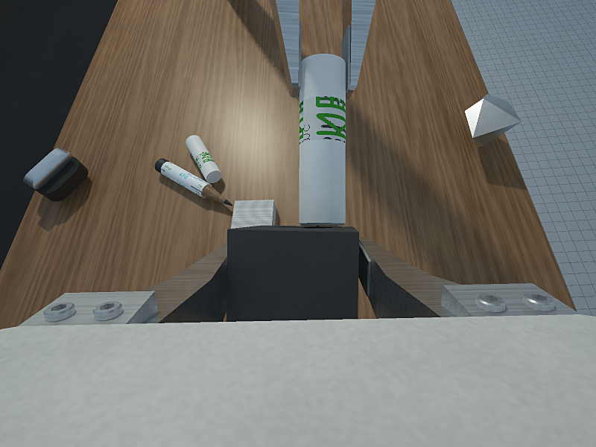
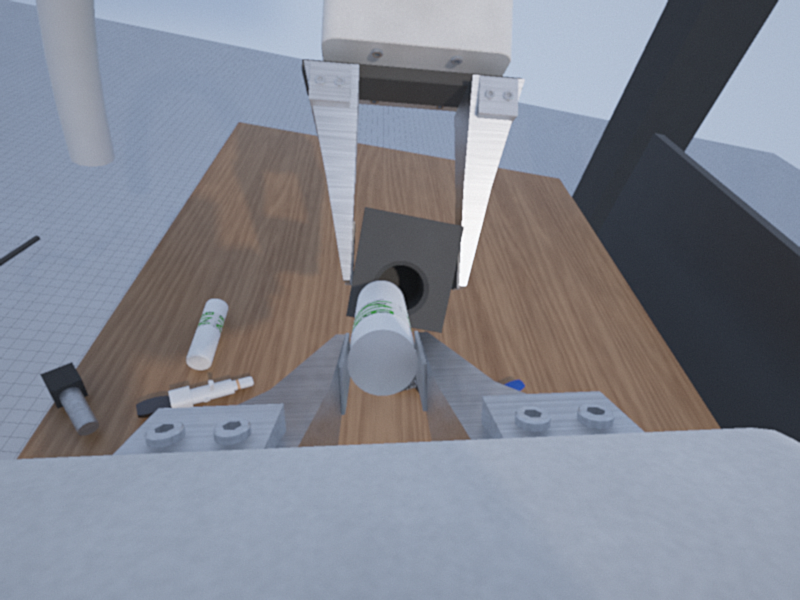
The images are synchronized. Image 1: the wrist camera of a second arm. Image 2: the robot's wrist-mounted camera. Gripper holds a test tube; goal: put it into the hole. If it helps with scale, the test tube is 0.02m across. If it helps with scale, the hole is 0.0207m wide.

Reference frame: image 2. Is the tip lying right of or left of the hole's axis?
Left

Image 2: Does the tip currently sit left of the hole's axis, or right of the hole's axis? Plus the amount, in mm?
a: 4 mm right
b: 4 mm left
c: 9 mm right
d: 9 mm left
d

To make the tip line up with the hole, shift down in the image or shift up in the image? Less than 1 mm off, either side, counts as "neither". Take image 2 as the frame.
Up

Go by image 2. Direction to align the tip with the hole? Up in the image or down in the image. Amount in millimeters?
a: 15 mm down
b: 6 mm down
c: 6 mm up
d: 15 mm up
c

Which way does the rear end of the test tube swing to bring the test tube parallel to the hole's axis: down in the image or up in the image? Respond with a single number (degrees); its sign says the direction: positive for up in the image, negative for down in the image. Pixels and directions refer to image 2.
2

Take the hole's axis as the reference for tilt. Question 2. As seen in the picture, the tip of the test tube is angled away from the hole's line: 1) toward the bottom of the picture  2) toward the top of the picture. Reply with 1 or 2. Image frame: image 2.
2
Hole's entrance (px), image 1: (303, 227)
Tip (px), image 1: (322, 225)
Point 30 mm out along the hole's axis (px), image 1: (304, 154)
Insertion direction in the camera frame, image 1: [-0.01, 1.00, 0.02]
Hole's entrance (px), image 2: (400, 289)
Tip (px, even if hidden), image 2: (381, 302)
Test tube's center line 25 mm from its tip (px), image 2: (381, 318)
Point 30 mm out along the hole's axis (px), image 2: (404, 303)
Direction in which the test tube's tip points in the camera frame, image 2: [-0.05, -0.24, 0.97]
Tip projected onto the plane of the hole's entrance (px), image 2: (381, 302)
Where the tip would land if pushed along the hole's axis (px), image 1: (322, 226)
